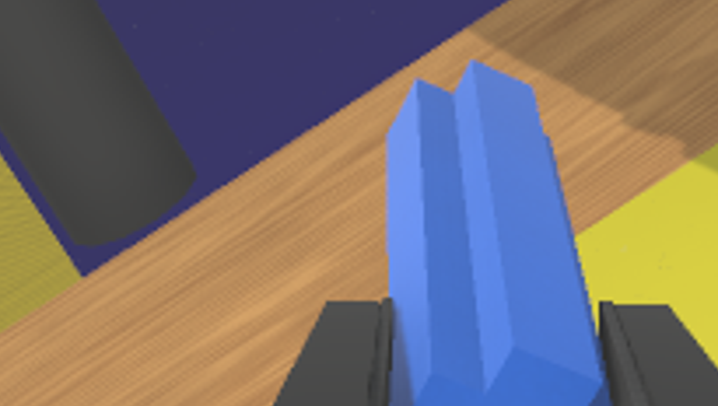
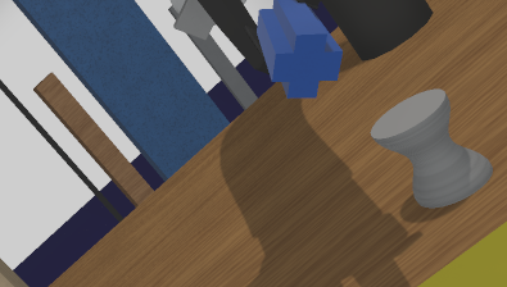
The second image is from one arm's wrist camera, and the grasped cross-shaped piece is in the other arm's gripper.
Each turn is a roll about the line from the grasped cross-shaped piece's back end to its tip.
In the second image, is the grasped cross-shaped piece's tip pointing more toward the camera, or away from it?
toward
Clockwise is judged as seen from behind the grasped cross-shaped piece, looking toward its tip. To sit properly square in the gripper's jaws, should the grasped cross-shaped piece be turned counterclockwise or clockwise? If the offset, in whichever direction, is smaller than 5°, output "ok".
counterclockwise
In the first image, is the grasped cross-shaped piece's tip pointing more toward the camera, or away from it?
away
